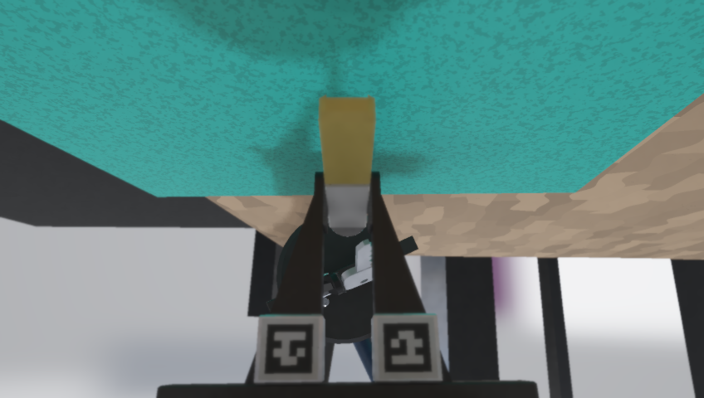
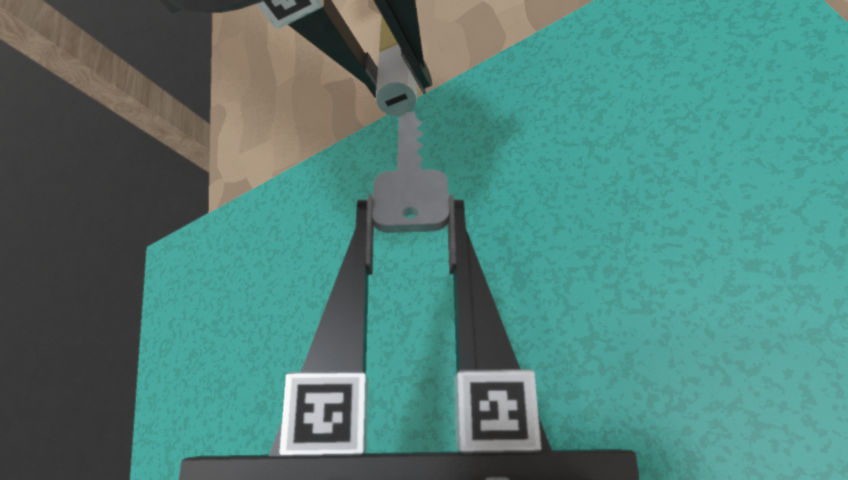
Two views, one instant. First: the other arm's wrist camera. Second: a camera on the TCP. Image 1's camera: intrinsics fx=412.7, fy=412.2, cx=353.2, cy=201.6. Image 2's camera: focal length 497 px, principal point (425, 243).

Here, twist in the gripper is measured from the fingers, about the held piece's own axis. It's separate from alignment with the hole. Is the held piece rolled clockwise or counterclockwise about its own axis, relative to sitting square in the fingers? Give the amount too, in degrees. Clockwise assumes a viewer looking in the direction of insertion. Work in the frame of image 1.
3.0° counterclockwise
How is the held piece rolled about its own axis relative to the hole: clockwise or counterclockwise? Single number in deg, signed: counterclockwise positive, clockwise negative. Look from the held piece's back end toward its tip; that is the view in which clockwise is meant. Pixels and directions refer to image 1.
-22.1
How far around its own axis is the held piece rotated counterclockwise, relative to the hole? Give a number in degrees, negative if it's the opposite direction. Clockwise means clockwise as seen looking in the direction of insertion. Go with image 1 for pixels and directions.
-22.1
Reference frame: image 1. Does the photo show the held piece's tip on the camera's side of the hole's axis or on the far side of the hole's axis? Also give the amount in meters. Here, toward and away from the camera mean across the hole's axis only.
0.002 m to the camera's side
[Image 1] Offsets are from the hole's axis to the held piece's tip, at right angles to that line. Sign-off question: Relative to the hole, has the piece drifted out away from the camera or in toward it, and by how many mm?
In toward the camera, 2 mm
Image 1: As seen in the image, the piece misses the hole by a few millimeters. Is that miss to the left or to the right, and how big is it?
To the right, 7 mm
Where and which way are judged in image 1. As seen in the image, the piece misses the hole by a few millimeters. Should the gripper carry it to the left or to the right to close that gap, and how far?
To the left, 7 mm
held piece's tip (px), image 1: (366, 242)
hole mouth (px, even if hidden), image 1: (347, 218)
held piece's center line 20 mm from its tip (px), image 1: (364, 261)
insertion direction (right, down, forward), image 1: [0.01, -0.46, -0.89]
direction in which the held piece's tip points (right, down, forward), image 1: [0.01, -0.48, -0.88]
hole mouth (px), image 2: (396, 99)
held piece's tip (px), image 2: (411, 114)
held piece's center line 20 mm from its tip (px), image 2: (411, 157)
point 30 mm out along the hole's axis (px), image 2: (394, 160)
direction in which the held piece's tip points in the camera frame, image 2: [-0.01, -0.77, 0.63]
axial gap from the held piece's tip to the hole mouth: 0.015 m
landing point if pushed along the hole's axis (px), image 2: (411, 85)
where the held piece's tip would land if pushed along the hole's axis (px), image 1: (368, 225)
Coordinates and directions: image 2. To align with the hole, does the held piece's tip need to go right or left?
left
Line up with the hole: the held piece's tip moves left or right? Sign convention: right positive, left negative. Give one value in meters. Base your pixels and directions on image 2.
-0.005
